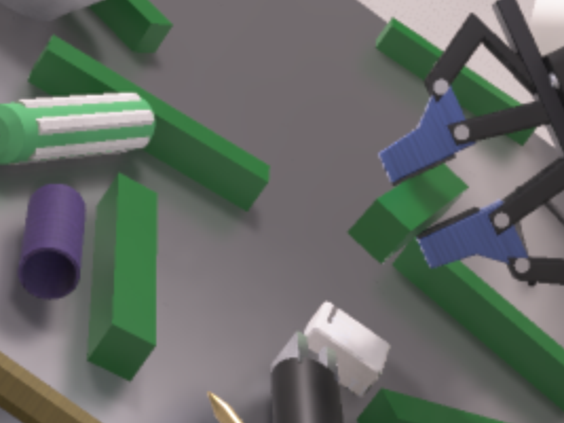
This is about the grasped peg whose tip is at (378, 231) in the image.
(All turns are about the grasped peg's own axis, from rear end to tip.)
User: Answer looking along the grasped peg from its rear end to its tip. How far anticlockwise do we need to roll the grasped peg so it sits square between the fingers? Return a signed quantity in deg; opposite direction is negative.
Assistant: 23
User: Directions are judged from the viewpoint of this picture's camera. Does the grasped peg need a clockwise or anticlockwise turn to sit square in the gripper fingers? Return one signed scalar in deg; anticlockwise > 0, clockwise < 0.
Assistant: -23
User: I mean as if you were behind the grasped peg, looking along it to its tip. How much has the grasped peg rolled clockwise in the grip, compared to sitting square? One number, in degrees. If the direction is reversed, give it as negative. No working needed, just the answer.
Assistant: 23
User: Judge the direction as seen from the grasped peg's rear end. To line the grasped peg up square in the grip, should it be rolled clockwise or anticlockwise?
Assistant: Anticlockwise
